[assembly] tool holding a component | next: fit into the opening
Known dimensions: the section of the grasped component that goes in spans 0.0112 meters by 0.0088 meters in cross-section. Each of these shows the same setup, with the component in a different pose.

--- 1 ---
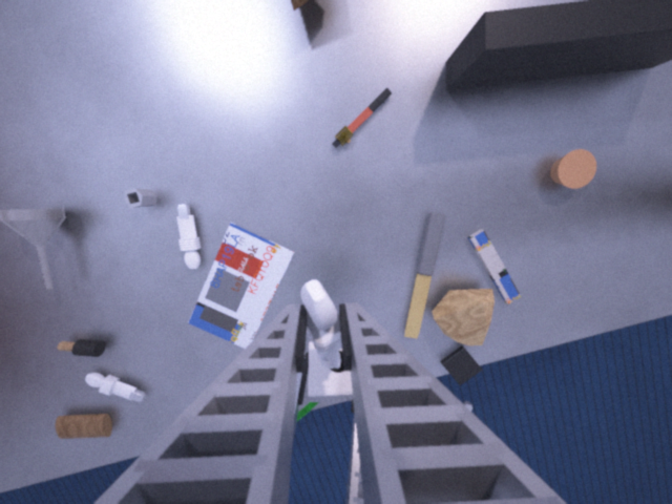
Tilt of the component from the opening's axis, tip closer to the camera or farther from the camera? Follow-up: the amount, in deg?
0°

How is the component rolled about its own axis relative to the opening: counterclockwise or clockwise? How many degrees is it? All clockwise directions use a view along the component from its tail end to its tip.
Counterclockwise, 27°

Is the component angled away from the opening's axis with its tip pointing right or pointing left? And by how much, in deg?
Right, 3°

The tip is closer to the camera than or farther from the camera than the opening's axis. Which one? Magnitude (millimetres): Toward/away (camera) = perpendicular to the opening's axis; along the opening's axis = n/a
0 mm

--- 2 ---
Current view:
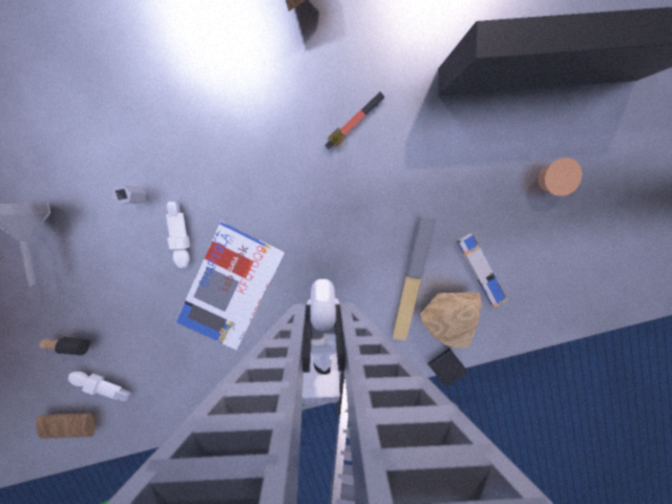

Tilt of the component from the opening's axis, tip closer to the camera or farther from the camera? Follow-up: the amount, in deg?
0°

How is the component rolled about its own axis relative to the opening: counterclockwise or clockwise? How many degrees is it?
0°

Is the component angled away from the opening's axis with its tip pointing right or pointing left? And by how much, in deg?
0°

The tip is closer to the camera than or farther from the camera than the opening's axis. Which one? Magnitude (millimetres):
0 mm

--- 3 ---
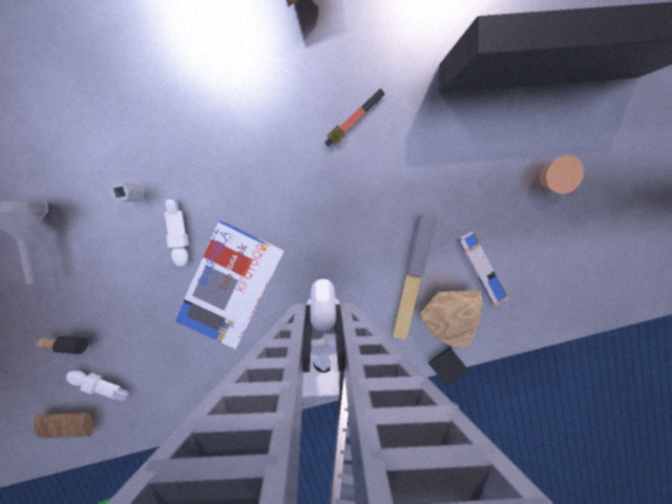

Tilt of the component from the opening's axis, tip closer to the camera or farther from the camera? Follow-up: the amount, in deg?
0°

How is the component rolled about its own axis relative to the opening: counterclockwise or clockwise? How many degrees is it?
0°

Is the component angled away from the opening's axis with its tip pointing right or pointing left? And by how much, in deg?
0°

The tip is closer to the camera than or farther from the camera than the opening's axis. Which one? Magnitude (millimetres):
0 mm

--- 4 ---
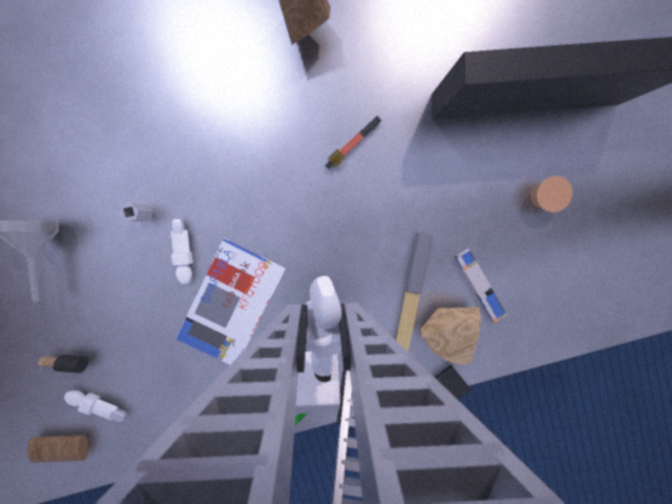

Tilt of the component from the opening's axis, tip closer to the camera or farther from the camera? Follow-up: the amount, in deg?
0°

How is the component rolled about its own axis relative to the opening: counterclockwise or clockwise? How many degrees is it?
Counterclockwise, 16°

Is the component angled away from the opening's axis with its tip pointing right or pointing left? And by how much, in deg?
Left, 1°

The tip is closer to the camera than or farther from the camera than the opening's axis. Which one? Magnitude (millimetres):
Closer, 2 mm

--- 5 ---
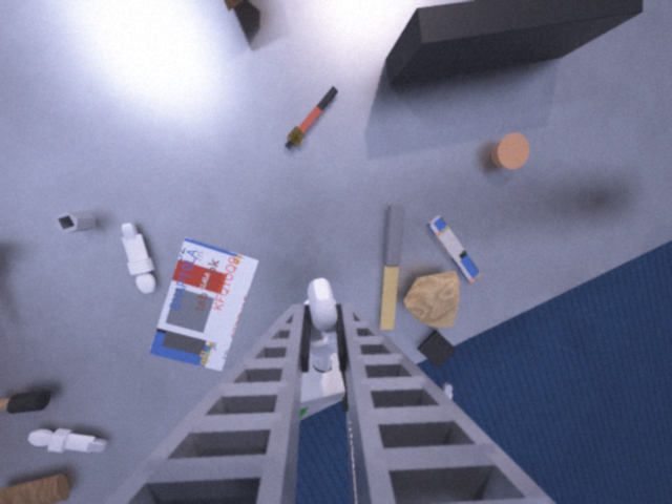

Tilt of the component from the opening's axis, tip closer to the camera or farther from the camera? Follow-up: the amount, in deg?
0°

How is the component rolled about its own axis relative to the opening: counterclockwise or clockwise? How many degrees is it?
0°

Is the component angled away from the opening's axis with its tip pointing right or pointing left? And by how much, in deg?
0°

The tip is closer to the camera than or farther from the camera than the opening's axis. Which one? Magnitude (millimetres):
0 mm

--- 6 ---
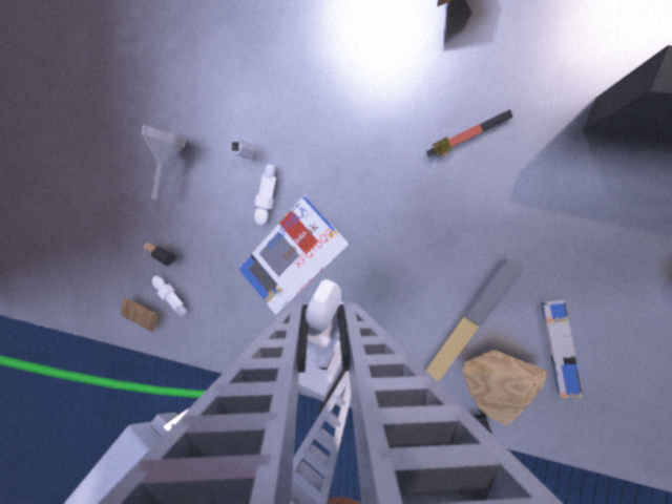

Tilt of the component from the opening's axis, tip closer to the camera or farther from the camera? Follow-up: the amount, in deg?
0°

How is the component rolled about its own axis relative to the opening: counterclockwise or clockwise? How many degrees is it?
0°

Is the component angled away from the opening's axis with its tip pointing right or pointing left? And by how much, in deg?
0°

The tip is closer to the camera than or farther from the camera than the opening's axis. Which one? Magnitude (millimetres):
0 mm

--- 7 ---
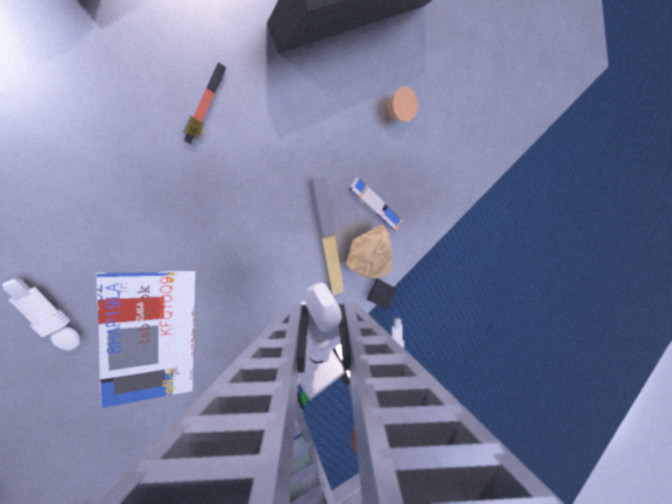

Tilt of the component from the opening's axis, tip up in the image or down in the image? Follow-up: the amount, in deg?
Down, 1°

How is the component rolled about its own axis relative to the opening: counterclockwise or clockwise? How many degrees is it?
Clockwise, 6°

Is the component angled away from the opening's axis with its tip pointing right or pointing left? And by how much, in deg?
Right, 1°

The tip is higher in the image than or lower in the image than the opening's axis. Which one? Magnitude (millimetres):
Lower, 2 mm
